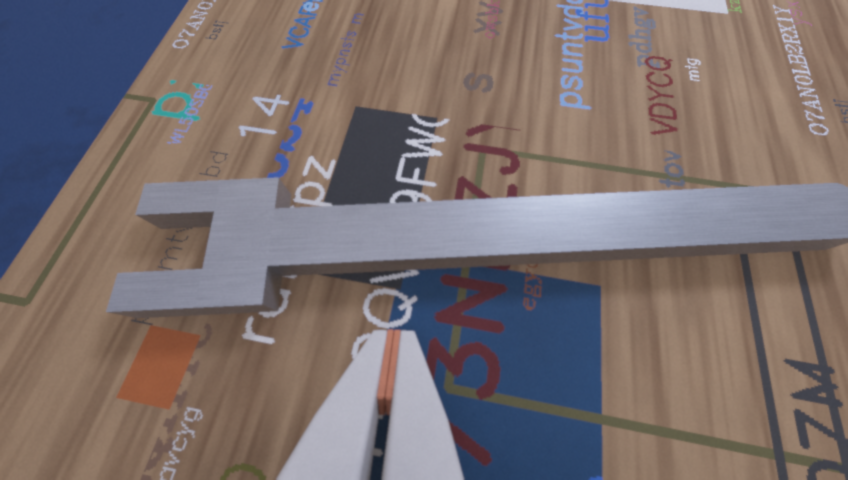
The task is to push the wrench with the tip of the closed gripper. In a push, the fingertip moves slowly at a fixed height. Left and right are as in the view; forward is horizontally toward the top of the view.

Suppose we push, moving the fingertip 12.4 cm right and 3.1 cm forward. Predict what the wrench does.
It slides along with almost no turn.

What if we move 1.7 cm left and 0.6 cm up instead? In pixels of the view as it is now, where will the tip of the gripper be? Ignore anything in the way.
(335, 335)

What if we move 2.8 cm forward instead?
(397, 250)
